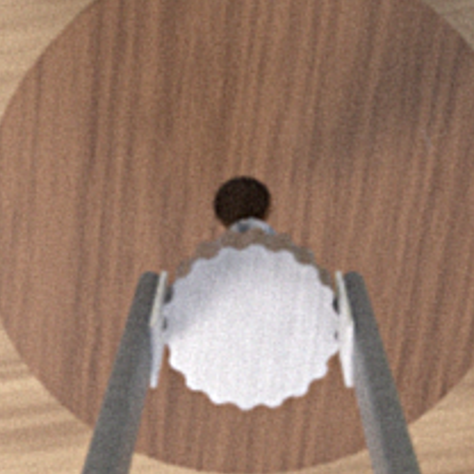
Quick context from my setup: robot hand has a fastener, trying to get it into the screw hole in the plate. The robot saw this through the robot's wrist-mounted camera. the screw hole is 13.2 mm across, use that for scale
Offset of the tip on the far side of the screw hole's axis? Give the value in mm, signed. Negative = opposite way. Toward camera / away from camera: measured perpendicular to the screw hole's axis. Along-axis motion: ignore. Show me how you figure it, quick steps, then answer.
Tip at [251, 246], screw hole at [243, 204]
Gap along the axis ≈ 22.7 mm
Pushed straight in, it lands at [243, 211]
Its miss has a component of 6.2 px farther from the camera
Scale that way ≈ 4.3 px/mm
Offset = 6.2 / 4.3 = 1.4 mm
Answer: 1.4
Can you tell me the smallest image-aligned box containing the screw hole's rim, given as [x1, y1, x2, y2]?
[213, 176, 272, 232]
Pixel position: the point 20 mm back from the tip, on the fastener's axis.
[251, 287]
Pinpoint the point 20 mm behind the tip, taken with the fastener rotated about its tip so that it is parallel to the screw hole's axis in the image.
[259, 285]
